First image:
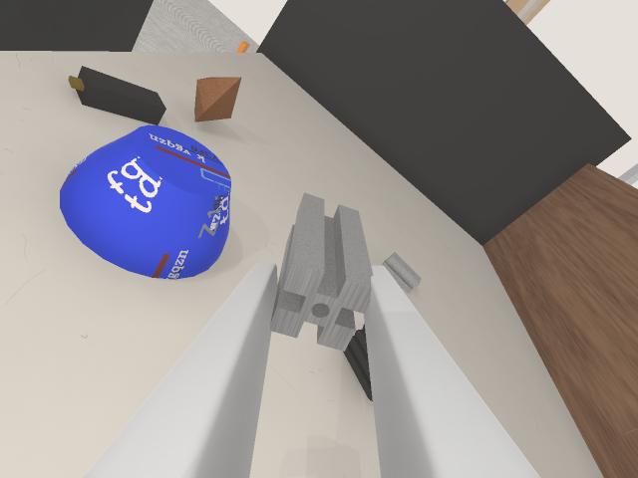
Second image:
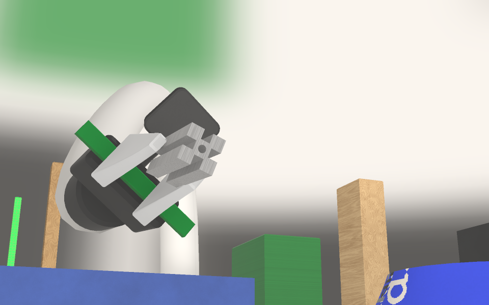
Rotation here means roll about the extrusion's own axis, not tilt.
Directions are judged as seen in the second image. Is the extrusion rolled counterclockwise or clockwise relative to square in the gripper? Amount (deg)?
18° counterclockwise
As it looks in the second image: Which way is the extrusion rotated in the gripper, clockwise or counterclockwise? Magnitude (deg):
18° counterclockwise
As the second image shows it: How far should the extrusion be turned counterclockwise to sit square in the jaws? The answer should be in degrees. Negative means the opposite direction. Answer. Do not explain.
-18
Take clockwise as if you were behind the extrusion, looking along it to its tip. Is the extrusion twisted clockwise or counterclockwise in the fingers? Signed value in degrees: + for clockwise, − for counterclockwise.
+18
